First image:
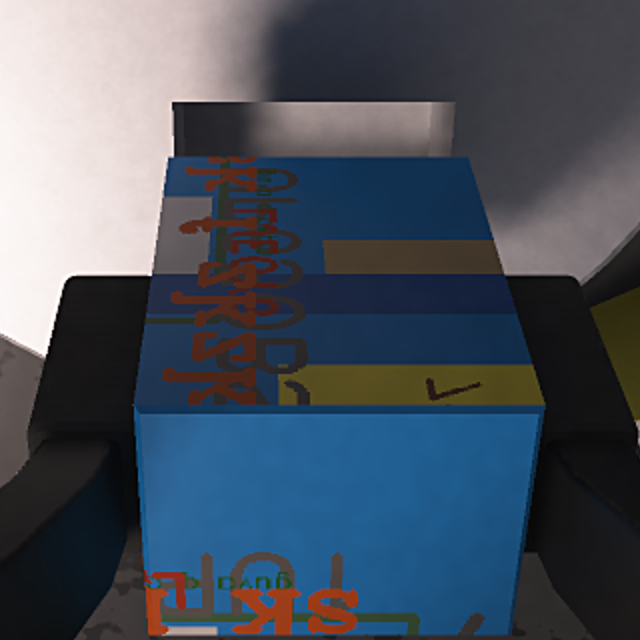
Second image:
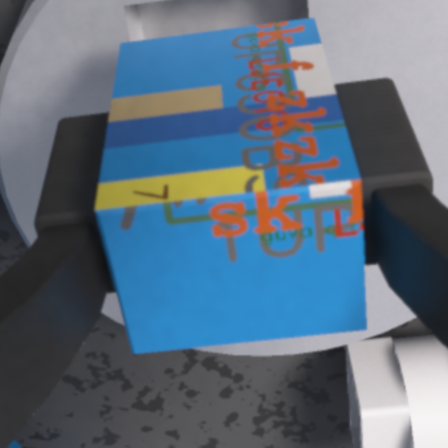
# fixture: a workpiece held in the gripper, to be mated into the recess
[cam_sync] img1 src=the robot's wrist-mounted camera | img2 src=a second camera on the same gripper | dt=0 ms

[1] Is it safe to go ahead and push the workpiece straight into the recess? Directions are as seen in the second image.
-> Yes. It's lined up and straight, so guide it straight in.
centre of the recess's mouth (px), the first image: (311,202)
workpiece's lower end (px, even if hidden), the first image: (315,257)
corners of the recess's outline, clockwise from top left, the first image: (172,102), (455,102), (439,293), (179,293)
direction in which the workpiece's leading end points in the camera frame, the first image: [0.00, -0.55, 0.84]
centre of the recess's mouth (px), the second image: (222,57)
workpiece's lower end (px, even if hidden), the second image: (225,94)
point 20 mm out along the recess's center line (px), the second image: (227,126)
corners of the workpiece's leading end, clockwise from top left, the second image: (123,43), (311,19), (319,141), (148,162)
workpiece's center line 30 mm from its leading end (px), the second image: (234,225)
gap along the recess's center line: 11 mm
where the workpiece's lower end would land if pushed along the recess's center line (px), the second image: (222,57)
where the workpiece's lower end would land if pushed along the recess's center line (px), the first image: (311,202)
